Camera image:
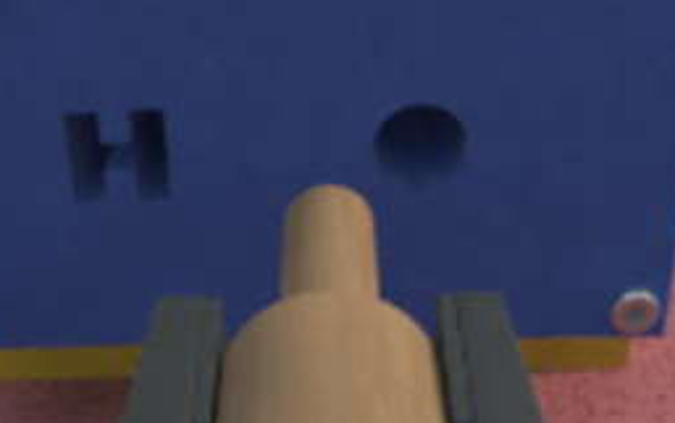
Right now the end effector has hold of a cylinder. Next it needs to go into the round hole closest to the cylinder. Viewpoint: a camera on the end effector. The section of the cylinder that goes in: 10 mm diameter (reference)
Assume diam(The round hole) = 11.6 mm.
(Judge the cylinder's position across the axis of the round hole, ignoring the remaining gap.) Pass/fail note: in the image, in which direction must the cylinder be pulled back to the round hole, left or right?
Right
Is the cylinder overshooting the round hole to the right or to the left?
left
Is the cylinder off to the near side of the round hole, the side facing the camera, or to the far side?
far
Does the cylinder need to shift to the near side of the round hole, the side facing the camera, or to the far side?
near
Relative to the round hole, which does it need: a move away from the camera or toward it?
toward
